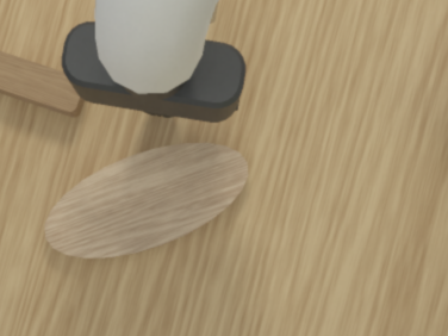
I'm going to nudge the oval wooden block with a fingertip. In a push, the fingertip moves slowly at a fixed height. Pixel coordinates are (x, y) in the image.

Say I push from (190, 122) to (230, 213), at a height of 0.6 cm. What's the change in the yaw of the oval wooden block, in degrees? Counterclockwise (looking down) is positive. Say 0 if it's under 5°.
-38
